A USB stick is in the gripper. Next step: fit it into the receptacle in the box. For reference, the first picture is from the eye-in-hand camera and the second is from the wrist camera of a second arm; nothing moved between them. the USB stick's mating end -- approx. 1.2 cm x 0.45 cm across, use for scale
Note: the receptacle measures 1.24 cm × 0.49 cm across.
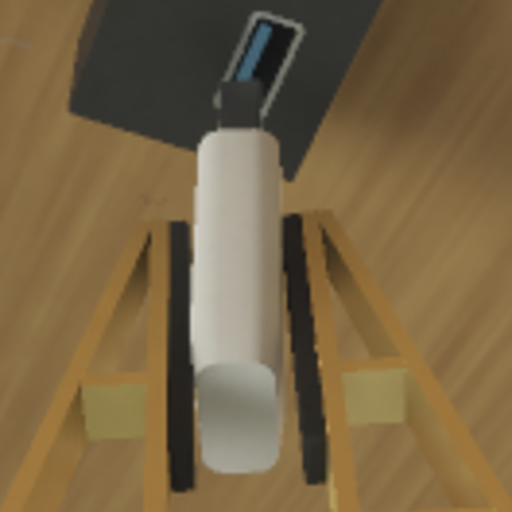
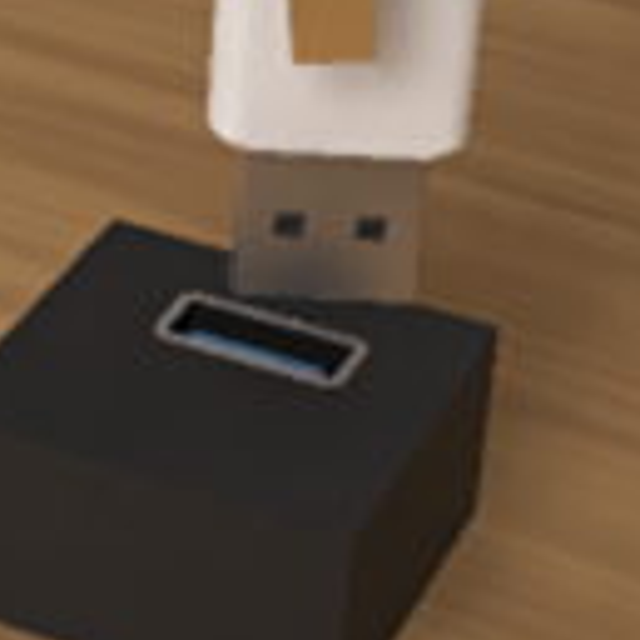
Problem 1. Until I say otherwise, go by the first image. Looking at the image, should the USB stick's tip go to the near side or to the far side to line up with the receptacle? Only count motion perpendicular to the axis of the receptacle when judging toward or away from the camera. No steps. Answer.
Near side
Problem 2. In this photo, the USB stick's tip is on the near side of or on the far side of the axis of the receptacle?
Far side
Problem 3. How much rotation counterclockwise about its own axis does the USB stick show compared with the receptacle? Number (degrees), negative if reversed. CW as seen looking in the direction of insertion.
+23.2
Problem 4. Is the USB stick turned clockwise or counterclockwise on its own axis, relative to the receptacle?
Counterclockwise
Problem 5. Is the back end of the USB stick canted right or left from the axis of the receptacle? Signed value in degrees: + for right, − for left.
0.0
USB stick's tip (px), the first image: [242, 124]
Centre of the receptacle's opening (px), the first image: [258, 66]
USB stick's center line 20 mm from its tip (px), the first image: [240, 237]
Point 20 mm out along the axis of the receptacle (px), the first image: [258, 173]
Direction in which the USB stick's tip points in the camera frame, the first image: [0.00, -0.66, 0.75]
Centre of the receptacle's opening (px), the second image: [260, 339]
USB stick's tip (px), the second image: [322, 283]
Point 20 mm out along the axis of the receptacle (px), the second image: [281, 79]
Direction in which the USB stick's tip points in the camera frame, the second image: [-0.01, 0.87, 0.49]
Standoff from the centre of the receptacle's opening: 5.9 mm
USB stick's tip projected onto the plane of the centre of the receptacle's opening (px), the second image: [315, 357]
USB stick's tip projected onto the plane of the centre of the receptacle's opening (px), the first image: [243, 94]
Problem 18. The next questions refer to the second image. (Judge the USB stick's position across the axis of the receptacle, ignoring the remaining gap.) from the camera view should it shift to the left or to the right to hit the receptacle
to the left
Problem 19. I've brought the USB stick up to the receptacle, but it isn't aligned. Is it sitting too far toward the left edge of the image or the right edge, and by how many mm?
The right edge, 3.8 mm
